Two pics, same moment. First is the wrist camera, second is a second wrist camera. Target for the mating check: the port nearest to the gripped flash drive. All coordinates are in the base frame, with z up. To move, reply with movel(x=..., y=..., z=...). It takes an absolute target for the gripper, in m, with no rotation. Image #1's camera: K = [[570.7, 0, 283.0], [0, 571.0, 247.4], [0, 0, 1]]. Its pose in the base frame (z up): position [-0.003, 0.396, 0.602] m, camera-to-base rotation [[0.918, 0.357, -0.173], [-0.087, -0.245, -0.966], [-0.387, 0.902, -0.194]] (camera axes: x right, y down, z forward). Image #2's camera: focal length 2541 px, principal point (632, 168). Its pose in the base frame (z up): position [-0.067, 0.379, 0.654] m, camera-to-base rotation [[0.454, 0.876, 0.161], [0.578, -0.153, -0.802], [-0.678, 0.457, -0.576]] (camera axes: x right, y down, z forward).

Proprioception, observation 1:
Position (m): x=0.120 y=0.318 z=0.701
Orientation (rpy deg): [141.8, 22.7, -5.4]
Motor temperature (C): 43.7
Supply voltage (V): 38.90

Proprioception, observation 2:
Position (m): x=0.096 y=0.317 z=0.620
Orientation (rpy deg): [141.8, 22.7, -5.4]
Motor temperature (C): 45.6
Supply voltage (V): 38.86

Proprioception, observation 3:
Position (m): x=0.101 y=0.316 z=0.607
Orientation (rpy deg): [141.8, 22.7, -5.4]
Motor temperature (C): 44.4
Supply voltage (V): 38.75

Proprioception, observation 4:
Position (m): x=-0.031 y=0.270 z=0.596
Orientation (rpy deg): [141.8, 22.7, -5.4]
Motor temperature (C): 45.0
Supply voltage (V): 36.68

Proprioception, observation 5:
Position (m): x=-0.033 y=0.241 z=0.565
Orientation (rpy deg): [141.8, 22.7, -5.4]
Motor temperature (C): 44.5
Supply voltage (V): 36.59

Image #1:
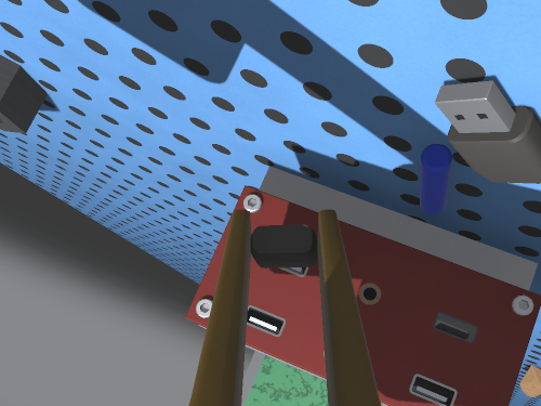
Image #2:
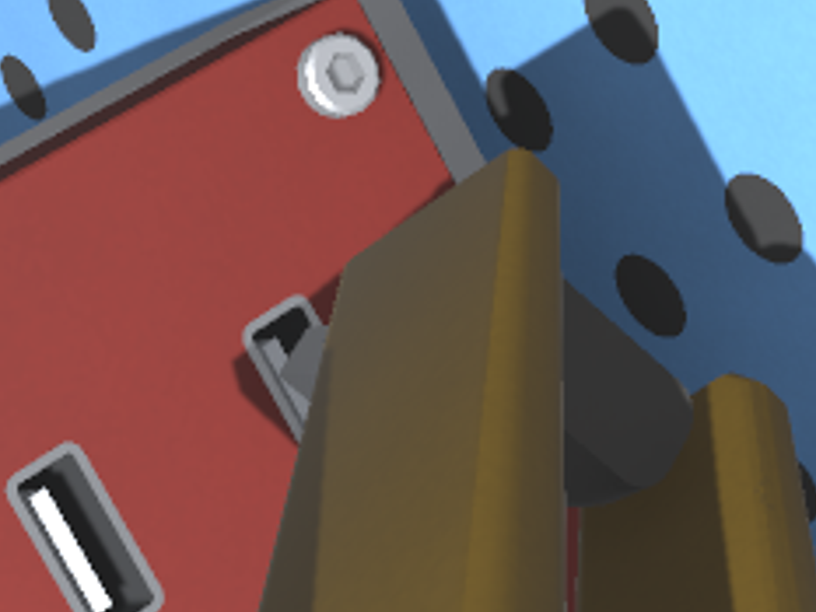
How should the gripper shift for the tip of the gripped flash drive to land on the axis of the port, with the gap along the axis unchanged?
movel(x=-0.034, y=0.241, z=0.564)
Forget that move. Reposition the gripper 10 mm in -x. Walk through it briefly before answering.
Now at x=-0.033 y=0.241 z=0.565
Move by x=-0.010 y=0.000 z=0.000
x: -0.033 - 0.010 = -0.043
y: 0.241 + 0.000 = 0.241
z: 0.565 + 0.000 = 0.565
So: movel(x=-0.043, y=0.241, z=0.565)
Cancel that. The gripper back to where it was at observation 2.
movel(x=0.096, y=0.317, z=0.620)
